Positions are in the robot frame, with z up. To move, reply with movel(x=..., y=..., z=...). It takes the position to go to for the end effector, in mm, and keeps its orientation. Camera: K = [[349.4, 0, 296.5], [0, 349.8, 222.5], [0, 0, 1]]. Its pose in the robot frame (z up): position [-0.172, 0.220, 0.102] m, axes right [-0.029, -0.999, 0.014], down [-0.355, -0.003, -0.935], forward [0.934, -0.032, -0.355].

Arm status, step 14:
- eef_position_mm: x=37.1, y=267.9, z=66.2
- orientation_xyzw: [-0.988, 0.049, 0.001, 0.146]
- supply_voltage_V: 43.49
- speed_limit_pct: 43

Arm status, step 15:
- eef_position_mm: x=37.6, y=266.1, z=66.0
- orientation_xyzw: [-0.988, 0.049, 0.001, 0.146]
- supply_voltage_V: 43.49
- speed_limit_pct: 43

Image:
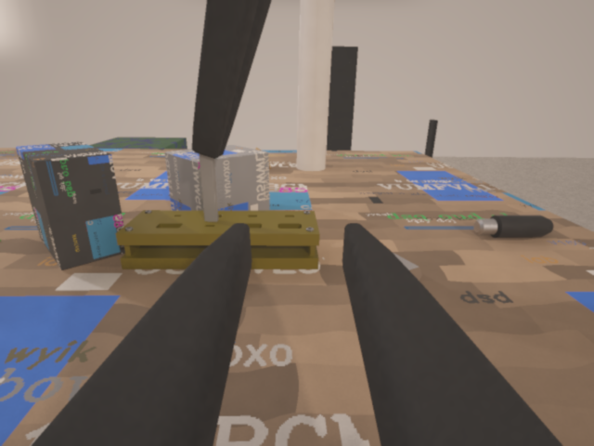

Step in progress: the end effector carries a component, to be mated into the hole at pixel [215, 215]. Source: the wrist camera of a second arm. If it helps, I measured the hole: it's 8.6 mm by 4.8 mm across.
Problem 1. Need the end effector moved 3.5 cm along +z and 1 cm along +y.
movel(x=37.6, y=276.1, z=101.0)
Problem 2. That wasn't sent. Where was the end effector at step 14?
x=37.1, y=267.9, z=66.2
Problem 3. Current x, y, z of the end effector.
x=37.6, y=266.1, z=66.0
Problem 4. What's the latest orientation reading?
[-0.988, 0.049, 0.001, 0.146]
